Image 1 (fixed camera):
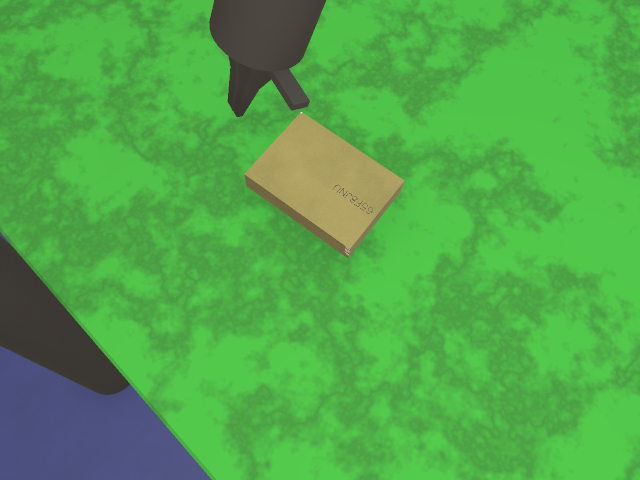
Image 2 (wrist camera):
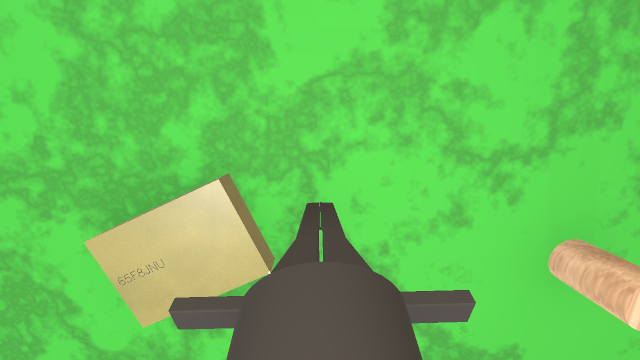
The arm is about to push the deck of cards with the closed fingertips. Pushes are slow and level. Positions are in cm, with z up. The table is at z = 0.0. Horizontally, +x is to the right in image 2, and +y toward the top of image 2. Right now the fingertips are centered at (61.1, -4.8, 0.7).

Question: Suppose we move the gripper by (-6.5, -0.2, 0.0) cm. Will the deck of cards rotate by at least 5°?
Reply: Yes.

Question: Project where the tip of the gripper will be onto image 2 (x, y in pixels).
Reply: (201, 209)

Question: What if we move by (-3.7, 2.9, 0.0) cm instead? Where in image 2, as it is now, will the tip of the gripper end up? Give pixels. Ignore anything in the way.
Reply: (249, 153)

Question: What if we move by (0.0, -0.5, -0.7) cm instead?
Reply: (319, 209)

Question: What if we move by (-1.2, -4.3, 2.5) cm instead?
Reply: (297, 303)
